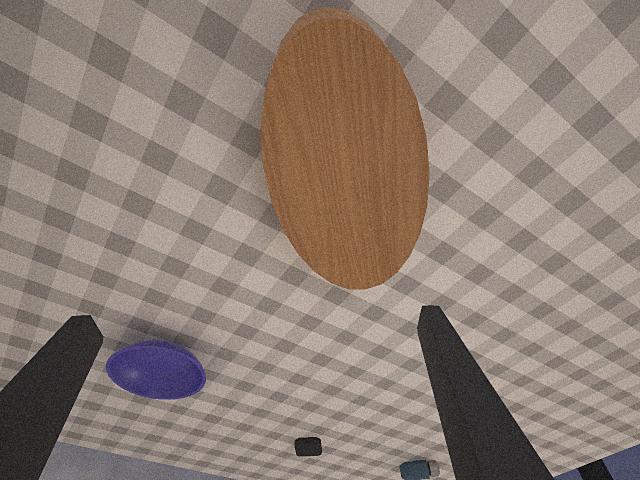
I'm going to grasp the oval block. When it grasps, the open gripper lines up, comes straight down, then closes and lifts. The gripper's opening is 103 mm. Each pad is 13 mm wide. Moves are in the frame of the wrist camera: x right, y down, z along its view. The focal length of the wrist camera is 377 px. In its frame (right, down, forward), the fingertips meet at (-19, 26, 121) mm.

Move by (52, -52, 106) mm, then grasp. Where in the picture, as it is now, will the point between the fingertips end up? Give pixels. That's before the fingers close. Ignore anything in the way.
(374, 197)

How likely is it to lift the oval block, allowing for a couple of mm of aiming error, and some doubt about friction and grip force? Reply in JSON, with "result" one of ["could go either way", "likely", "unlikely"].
{"result": "unlikely"}
